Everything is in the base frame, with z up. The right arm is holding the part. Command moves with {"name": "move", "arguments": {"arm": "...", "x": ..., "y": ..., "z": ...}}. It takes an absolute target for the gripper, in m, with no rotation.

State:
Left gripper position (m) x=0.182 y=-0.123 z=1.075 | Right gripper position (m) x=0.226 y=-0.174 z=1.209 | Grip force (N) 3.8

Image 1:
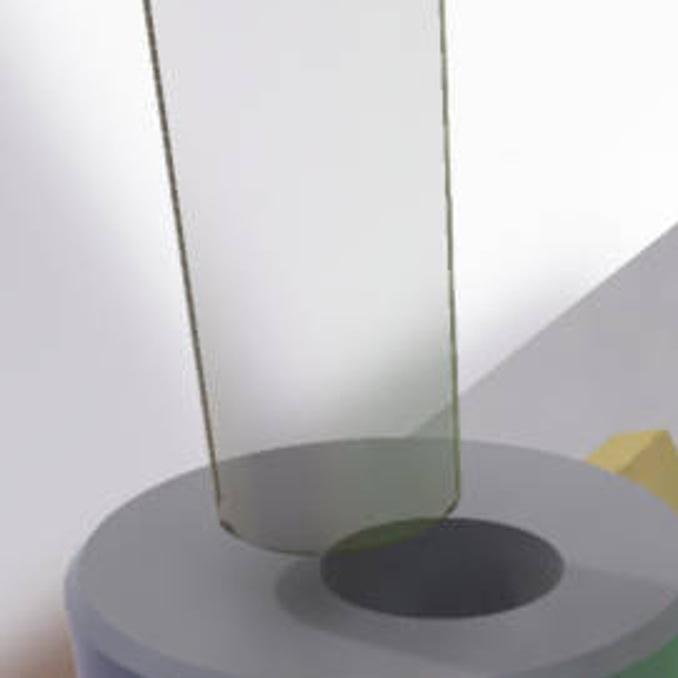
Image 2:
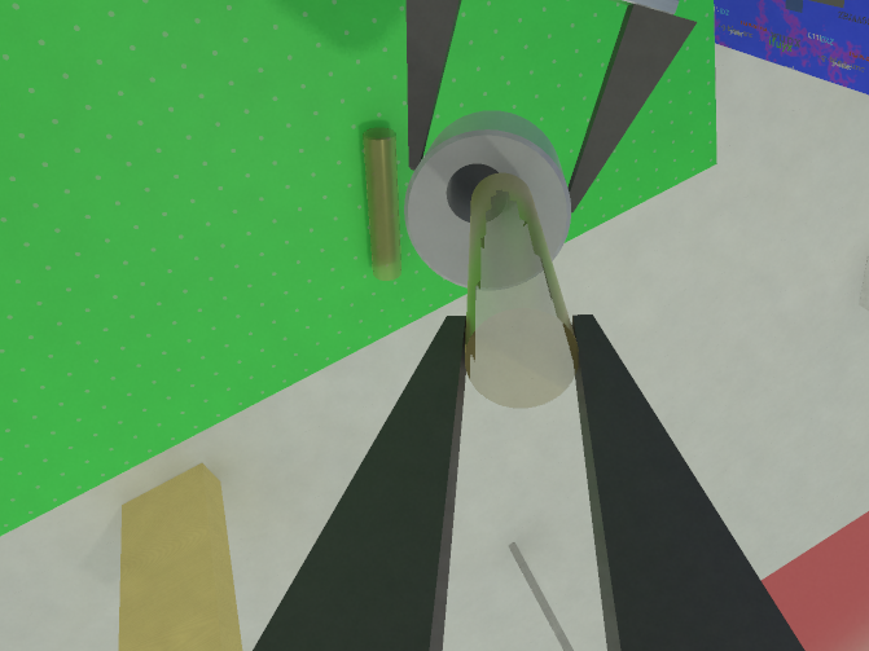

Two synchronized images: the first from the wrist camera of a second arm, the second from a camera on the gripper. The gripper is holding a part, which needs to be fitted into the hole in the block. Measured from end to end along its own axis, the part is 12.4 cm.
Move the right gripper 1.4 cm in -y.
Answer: {"name": "move", "arguments": {"arm": "right", "x": 0.226, "y": -0.188, "z": 1.209}}
